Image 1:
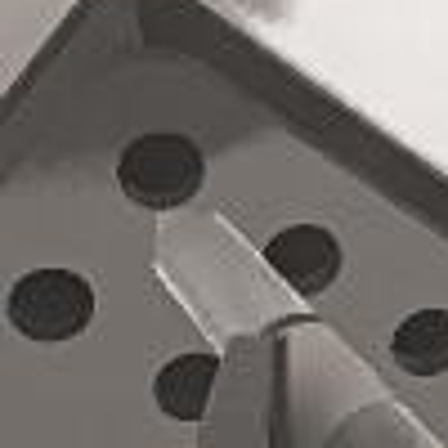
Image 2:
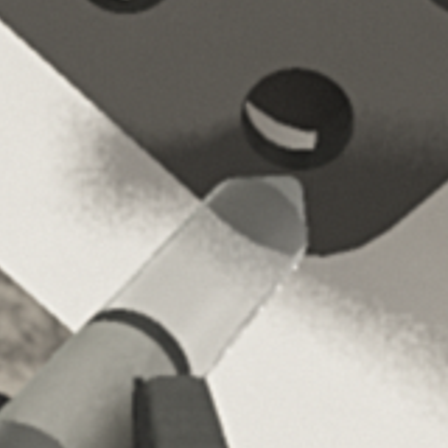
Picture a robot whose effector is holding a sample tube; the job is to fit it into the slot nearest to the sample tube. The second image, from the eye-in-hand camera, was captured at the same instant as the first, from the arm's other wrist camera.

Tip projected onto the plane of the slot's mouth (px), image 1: (159, 167)
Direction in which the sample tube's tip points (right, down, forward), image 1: [-0.49, -0.31, 0.82]
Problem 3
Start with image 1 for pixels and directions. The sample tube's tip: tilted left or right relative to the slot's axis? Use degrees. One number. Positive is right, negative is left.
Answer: -17
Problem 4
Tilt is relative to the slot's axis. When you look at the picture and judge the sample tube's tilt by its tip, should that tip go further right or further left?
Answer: The tip should go further right.
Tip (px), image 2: (289, 188)
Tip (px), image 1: (167, 218)
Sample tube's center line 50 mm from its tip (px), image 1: (317, 391)
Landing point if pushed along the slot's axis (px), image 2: (298, 125)
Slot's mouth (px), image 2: (297, 119)
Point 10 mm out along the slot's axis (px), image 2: (292, 154)
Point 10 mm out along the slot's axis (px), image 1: (165, 199)
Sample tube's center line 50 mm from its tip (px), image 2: (95, 409)
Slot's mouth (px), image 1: (161, 171)
